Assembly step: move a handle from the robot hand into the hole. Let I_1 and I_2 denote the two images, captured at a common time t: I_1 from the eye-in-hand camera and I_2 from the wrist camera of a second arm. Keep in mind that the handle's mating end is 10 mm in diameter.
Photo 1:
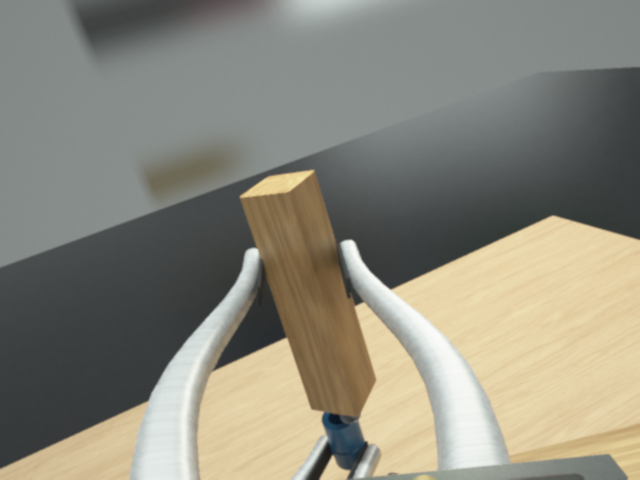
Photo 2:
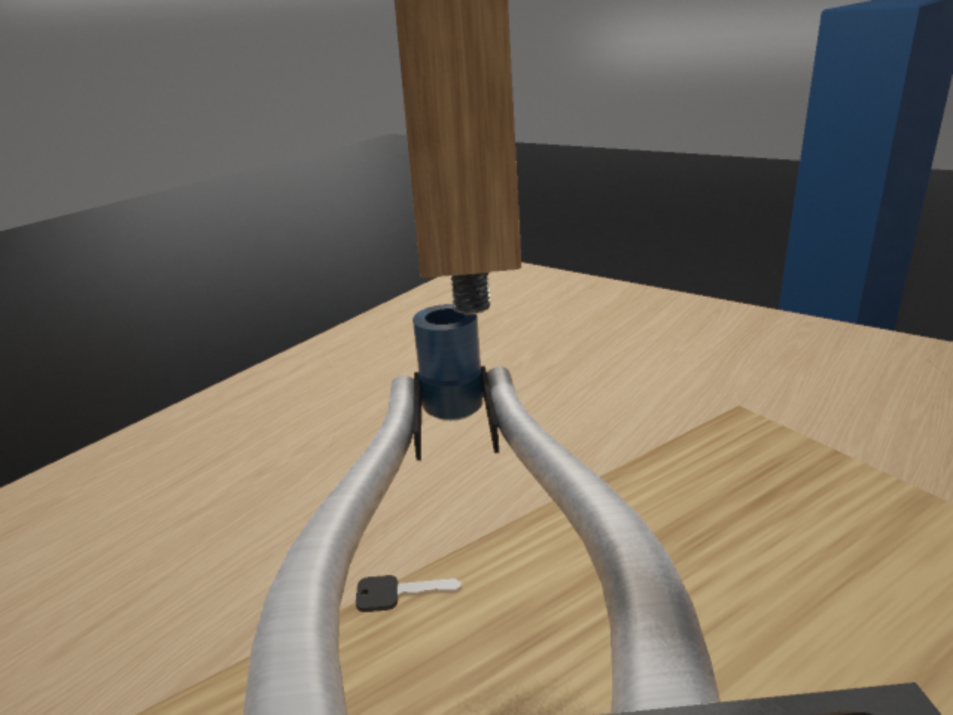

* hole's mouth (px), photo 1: (338, 416)
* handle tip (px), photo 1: (351, 415)
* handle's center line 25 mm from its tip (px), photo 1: (337, 373)
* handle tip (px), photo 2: (471, 307)
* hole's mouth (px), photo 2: (444, 316)
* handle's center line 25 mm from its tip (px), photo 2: (464, 212)
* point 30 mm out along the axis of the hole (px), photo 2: (434, 201)
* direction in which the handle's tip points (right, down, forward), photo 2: [0.07, 0.89, 0.45]
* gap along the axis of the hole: 1.9 mm
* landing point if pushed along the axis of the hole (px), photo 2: (472, 314)
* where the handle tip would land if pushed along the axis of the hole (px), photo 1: (352, 419)

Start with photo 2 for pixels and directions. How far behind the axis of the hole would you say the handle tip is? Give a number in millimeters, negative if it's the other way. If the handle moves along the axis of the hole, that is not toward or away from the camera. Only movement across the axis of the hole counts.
-0.3

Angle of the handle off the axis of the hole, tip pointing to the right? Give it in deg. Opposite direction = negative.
0

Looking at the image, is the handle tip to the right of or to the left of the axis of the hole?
right

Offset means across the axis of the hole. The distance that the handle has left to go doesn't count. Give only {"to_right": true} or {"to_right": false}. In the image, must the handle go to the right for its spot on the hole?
{"to_right": false}

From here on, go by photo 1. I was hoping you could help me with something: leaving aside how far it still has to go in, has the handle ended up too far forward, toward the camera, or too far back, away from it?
forward

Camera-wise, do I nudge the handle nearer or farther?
farther
